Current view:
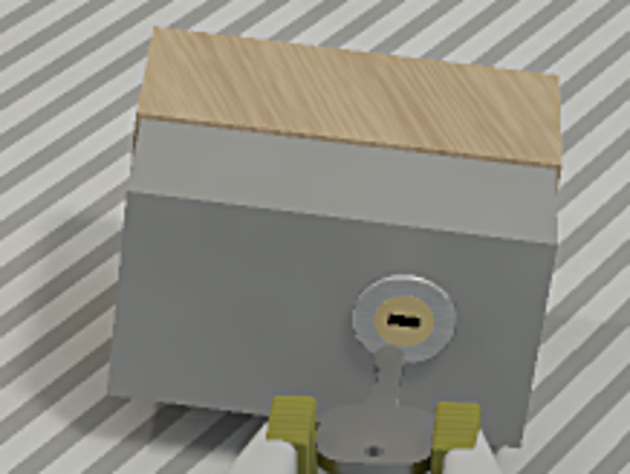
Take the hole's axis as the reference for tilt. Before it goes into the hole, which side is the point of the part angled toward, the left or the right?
It's angled toward the right.
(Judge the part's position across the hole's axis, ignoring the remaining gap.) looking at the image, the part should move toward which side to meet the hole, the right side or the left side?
the right side
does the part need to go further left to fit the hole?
no
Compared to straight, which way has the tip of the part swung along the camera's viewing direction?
Away from the camera
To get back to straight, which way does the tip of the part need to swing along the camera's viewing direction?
Toward the camera
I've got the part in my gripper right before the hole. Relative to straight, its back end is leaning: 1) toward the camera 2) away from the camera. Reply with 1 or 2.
1
